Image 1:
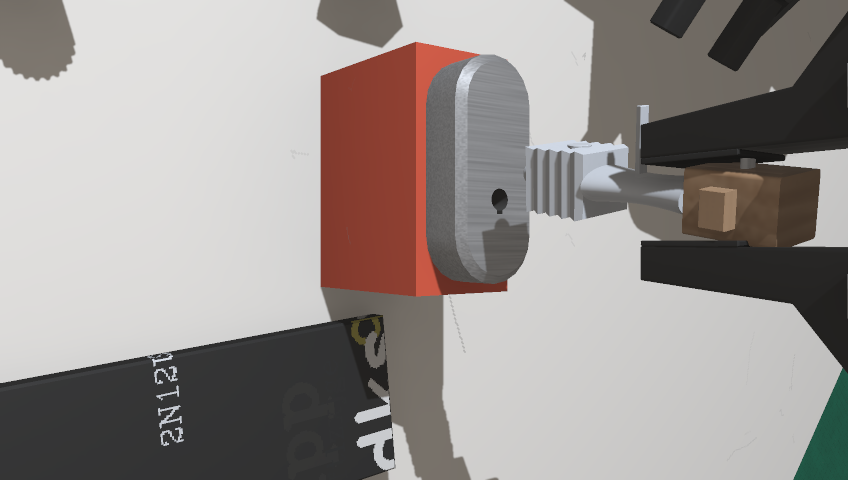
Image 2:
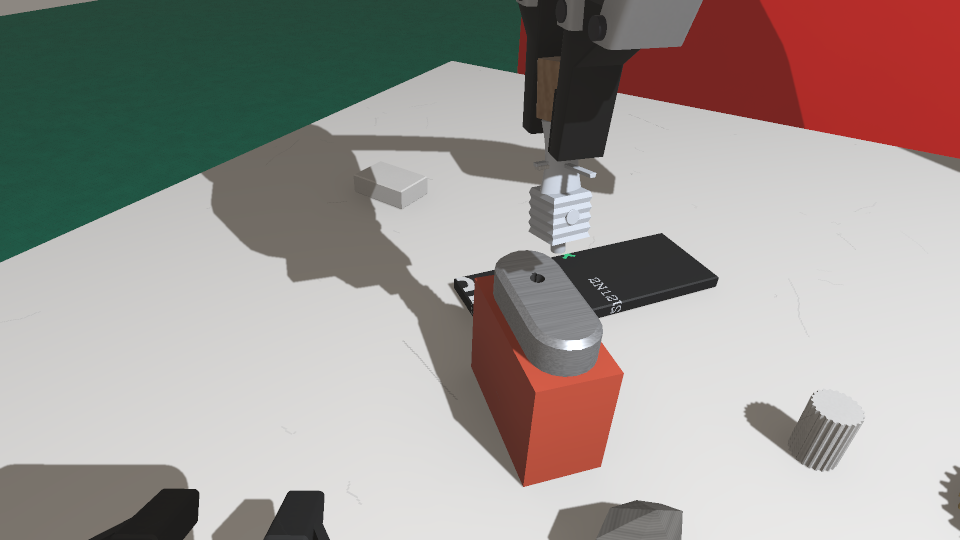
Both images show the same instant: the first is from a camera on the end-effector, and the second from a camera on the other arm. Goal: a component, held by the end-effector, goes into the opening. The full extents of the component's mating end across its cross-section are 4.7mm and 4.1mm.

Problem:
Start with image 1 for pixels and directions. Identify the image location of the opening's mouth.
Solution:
[499, 199]
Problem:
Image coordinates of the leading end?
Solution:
[530, 172]
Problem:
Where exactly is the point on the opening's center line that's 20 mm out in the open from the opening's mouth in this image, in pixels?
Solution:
[575, 194]
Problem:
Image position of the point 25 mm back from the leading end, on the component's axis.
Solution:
[641, 187]
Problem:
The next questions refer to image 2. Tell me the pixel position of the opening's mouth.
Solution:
[537, 278]
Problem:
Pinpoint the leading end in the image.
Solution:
[557, 250]
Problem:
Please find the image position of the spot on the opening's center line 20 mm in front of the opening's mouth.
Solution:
[544, 219]
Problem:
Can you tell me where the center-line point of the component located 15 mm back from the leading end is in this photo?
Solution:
[560, 199]
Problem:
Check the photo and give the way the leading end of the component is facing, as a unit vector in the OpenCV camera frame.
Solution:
[0.02, 0.90, 0.43]
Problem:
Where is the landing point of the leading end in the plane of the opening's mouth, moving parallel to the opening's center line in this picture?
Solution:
[553, 285]
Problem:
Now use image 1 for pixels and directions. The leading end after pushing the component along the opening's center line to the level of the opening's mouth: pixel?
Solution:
[488, 177]
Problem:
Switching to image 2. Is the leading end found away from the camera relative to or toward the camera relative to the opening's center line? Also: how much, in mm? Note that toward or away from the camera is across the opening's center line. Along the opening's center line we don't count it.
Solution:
3 mm toward
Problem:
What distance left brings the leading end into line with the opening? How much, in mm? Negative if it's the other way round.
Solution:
5
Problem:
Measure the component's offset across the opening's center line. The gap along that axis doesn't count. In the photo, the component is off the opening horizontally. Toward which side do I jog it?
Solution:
The left side
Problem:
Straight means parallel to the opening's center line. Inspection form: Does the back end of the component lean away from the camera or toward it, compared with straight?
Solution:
The back end leans 8.5° away from the camera.
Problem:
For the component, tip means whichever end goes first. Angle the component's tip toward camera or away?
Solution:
away
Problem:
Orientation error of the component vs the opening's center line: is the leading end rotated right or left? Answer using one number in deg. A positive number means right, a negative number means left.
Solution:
4.6
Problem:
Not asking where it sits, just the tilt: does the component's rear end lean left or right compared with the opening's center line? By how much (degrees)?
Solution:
4.6° left
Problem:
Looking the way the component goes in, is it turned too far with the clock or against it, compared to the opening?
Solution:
Against it
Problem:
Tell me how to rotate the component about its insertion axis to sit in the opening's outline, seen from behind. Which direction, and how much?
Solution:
Clockwise, 10.3 degrees
